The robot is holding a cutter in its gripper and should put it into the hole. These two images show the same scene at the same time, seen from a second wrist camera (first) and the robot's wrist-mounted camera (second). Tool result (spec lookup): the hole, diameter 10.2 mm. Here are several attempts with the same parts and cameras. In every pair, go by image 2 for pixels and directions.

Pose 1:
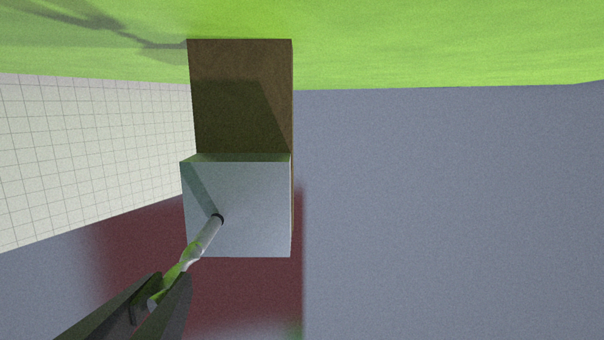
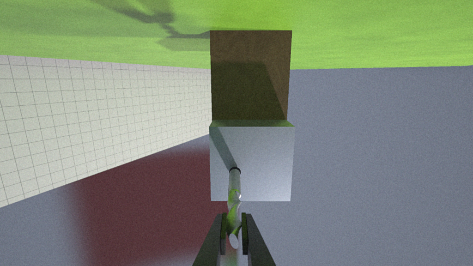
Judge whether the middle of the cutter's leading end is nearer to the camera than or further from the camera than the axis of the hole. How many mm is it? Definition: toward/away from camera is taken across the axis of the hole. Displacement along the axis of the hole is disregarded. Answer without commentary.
further, 0.1 mm
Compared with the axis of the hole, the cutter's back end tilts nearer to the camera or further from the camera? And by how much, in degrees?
0°
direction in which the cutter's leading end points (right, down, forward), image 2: [0.01, -0.25, 0.97]

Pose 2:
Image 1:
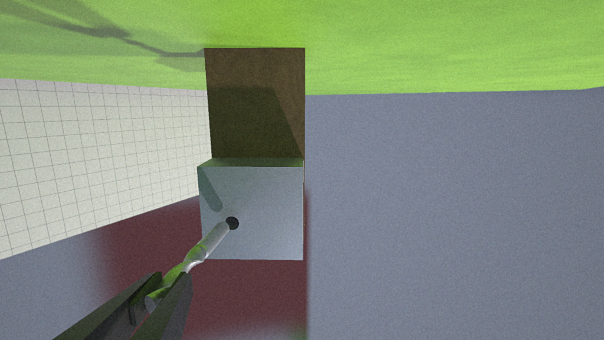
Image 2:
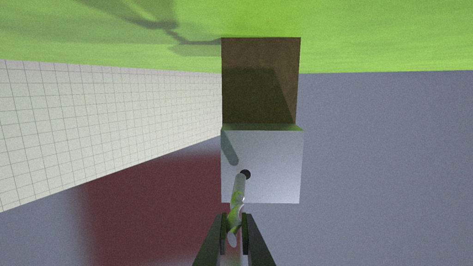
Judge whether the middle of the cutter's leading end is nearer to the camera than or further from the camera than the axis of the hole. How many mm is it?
nearer, 0.4 mm
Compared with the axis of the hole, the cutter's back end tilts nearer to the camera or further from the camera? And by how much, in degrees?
nearer, 3°
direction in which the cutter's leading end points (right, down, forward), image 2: [0.08, -0.19, 0.98]

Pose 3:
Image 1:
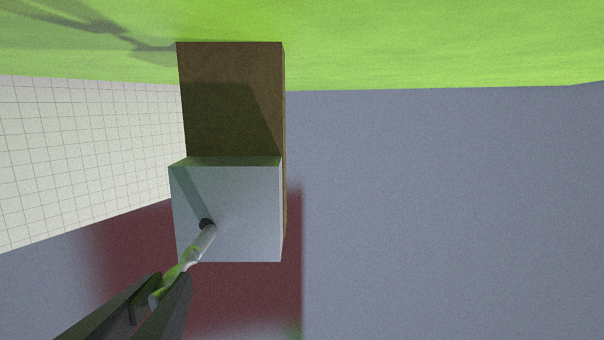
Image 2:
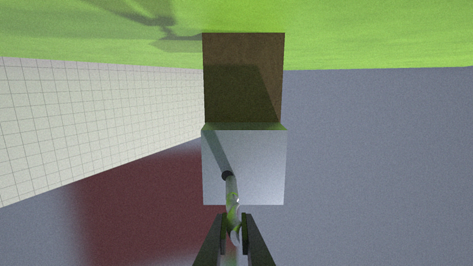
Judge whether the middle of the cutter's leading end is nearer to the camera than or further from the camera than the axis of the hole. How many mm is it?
further, 3.6 mm
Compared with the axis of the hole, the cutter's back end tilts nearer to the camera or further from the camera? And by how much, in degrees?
nearer, 5°
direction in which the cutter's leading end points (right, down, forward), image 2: [-0.04, -0.16, 0.99]

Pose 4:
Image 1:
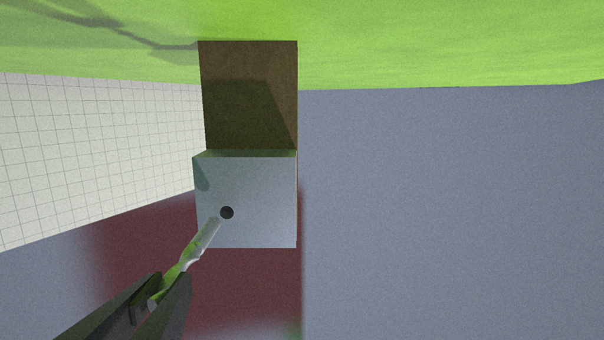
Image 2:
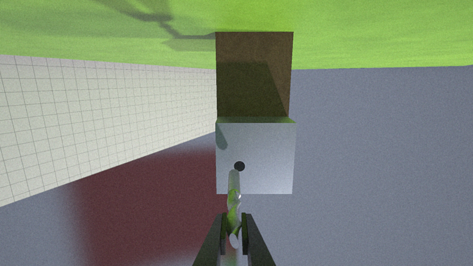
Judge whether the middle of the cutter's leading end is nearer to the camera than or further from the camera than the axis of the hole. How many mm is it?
further, 1.2 mm
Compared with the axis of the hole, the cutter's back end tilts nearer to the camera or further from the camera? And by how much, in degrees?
0°
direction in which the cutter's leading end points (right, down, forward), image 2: [0.00, -0.25, 0.97]

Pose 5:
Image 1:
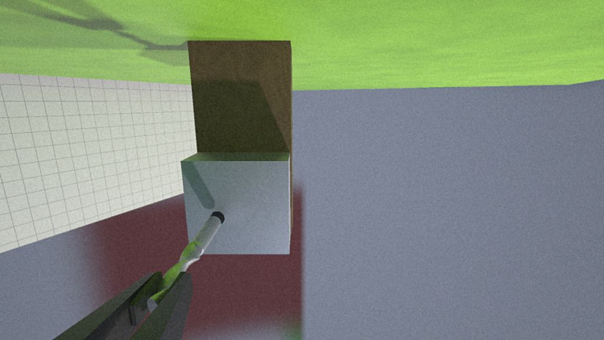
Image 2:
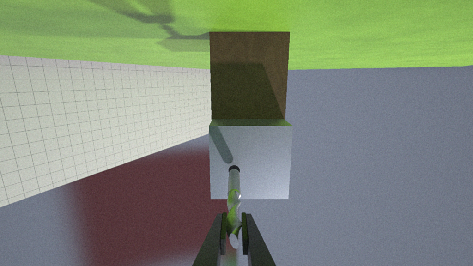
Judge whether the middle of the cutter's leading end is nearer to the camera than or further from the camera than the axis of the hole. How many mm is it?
0.0 mm
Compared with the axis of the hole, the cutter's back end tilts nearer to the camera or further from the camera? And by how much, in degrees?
0°
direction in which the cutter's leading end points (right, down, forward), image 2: [0.00, -0.25, 0.97]

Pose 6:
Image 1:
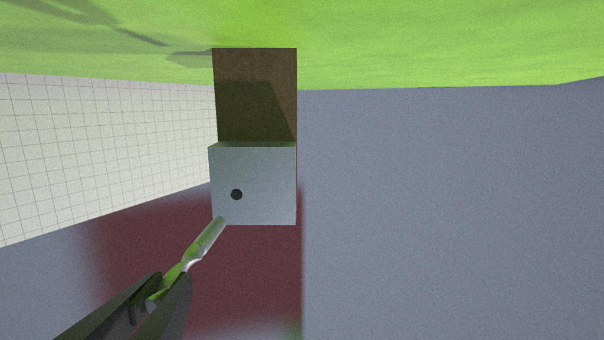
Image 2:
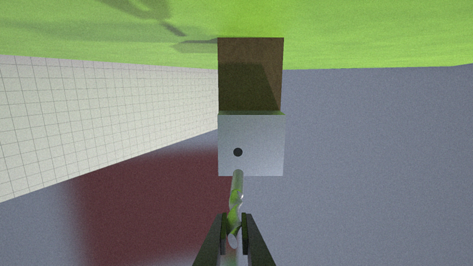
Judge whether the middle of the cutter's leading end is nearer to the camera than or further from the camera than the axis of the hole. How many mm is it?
further, 2.4 mm
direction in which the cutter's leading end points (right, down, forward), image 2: [0.05, -0.25, 0.97]
